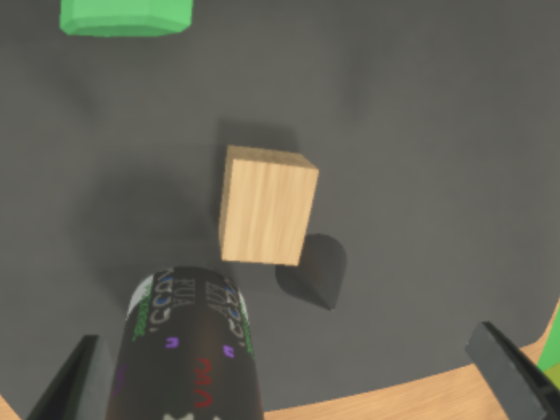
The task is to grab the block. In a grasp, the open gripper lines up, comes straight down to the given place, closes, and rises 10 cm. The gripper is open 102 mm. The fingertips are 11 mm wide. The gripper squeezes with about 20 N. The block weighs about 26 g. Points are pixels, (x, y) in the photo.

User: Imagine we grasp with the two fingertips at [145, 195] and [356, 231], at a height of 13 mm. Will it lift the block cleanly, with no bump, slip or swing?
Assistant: Yes.
